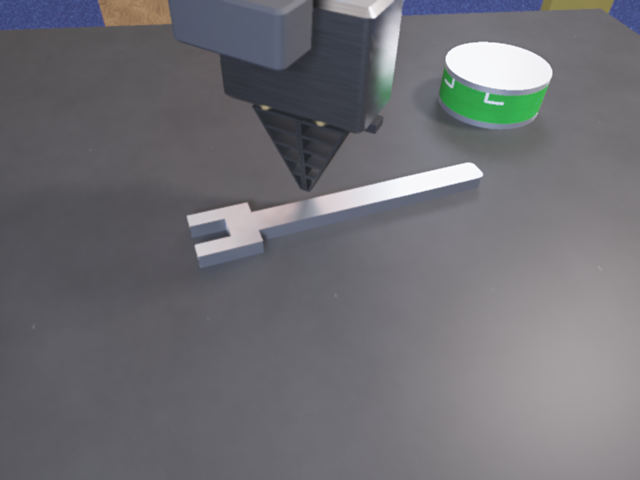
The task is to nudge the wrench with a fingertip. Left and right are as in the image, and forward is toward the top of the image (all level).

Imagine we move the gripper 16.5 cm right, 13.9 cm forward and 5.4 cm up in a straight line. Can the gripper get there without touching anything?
Yes
